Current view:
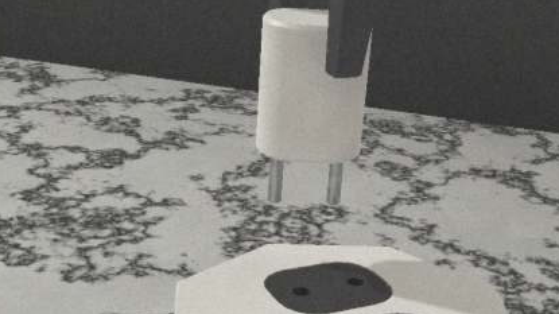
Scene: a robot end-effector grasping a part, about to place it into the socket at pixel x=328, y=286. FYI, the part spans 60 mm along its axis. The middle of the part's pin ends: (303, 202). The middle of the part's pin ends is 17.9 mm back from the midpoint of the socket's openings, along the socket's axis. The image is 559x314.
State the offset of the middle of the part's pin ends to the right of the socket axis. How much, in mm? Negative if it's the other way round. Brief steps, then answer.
Leading end at (303, 202), socket at (328, 286)
Gap along the axis ≈ 17.9 mm
Pushed straight in, it lands at (300, 252)
Its miss has a component of 31.0 px to the left
Scale that way ≈ 3.14 px/mm
Offset = 31.0 / 3.14 = 9.9 mm
So: -9.9
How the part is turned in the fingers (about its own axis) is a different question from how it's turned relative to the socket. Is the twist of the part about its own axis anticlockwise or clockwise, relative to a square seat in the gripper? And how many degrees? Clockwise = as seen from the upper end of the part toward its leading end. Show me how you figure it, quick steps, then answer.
Across its leading end, its midline runs from (267, 201) to (339, 203)
Square in the fingers, that would run from (271, 207) to (334, 197)
So it's rolled about 25° clockwise
So: clockwise, 25°
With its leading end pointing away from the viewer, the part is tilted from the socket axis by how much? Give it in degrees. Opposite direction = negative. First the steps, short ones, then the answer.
If it were straight, the part would be seen about 68° from end-on
It's seen about 68° from end-on
Its upper end leans 68 - 68 = 0°
So: 0
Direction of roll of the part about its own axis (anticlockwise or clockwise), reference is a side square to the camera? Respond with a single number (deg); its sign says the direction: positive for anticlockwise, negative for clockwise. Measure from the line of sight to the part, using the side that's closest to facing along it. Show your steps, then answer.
Across its leading end, its midline runs from (267, 201) to (339, 203)
Square to the camera, that would run from (267, 199) to (339, 205)
So it's rolled about 6° anticlockwise
So: 6
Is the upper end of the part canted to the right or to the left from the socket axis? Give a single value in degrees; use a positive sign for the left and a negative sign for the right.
0
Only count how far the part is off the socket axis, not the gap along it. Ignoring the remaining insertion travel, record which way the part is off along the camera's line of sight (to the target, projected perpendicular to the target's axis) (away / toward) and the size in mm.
Away, 22.8 mm
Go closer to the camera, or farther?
Closer.
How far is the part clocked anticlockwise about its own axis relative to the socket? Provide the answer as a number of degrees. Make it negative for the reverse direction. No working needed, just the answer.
-22
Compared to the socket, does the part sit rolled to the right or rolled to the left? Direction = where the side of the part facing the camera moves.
left
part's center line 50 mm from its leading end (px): (315, 49)
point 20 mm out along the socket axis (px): (333, 227)
